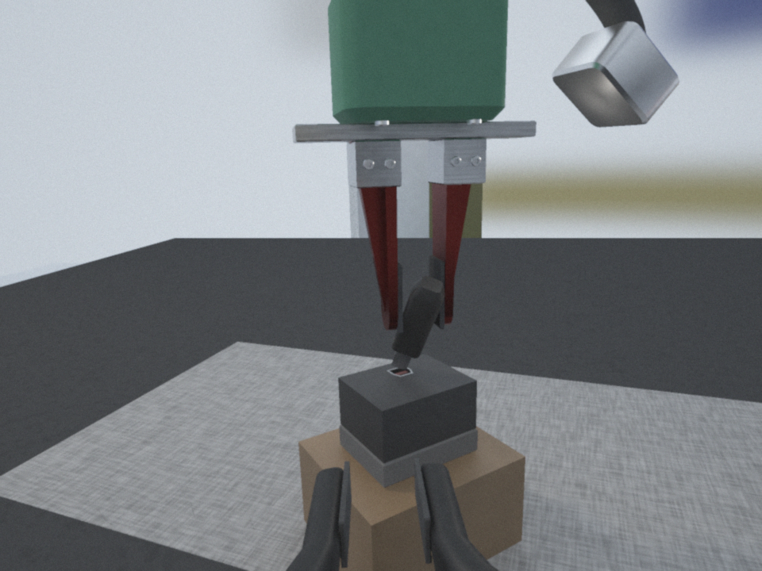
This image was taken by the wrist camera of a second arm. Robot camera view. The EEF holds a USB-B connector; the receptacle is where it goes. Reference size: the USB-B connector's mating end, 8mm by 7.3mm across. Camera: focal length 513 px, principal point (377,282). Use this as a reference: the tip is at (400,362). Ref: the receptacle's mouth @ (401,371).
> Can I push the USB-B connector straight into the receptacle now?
No. Swing the USB-B connector's upper end 14 degrees left and 31 degrees away from the camera, pivoting on its tip. Roll it 44 degrees clockwise, as seen from its upper end. Shift the USB-B connector 1 mm towards the camera. Then push it straight in.
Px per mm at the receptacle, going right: 2.2
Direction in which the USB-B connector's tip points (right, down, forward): [-0.20, 0.70, 0.69]
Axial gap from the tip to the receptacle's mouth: 4 mm
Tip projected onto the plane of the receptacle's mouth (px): (400,370)
